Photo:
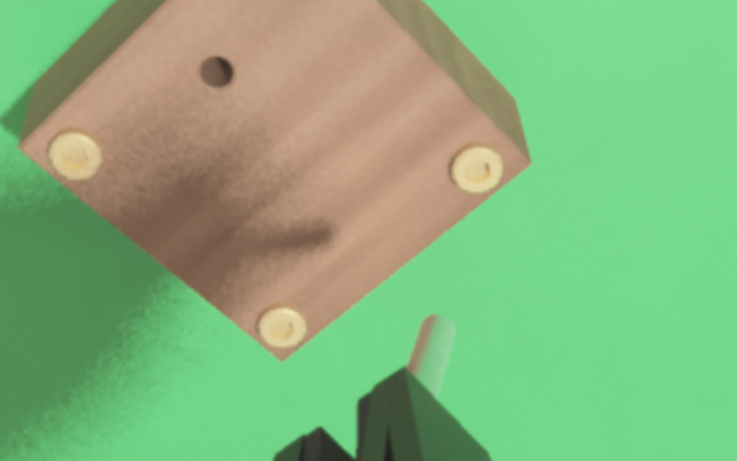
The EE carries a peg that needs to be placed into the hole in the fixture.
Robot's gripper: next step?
Tilt the peg's back end 12 degrees right and 13 degrees farther from the camera, pivoting on its tip. Move the peg 25.2 mm left and 10.9 mm closer to the camera. Then push it straight in.
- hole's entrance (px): [216, 73]
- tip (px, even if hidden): [438, 328]
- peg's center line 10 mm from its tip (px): [427, 364]
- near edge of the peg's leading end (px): [438, 316]
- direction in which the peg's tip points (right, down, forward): [0.15, -0.48, 0.86]
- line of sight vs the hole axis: 26 degrees
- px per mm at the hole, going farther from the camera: 7.3
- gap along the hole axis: 42.5 mm
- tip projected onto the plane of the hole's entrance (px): [412, 143]
